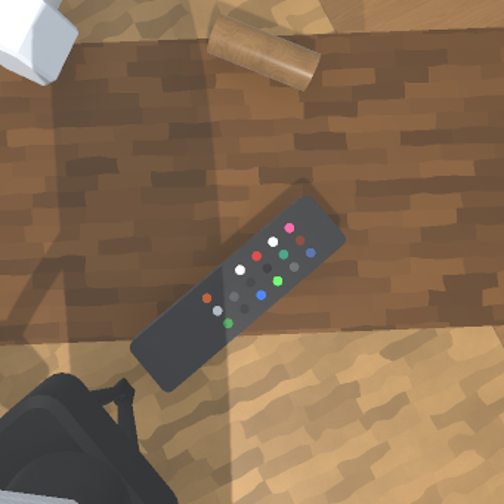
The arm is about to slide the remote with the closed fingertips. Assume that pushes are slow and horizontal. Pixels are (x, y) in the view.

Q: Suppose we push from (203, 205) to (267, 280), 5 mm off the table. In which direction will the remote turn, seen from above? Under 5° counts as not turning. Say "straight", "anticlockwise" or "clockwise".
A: clockwise
